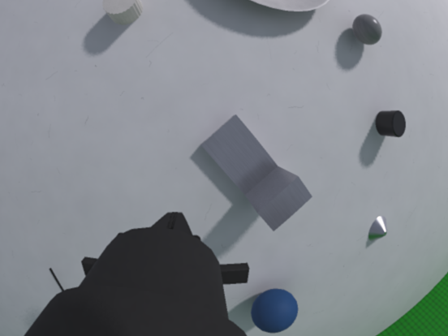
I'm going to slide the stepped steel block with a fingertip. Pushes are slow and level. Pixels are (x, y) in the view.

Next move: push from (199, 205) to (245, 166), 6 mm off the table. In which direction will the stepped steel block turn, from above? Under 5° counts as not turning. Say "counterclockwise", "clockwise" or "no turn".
clockwise
